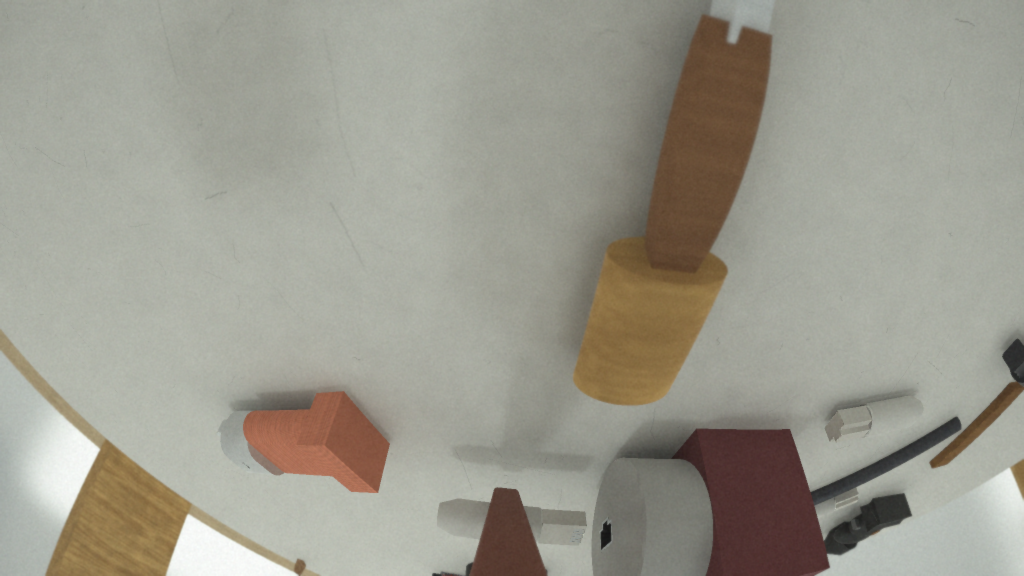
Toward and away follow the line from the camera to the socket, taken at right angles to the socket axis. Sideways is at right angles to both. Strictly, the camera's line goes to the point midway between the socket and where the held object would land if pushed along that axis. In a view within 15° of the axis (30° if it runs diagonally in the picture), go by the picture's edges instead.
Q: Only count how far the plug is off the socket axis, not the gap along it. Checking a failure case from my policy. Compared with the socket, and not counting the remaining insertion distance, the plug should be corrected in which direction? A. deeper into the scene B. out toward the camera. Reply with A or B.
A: A

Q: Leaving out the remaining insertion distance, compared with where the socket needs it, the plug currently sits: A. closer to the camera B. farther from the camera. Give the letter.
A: A

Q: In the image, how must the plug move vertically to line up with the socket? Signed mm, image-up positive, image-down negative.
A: -3 mm

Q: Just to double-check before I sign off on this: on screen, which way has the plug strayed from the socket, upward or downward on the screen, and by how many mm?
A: Upward, 3 mm
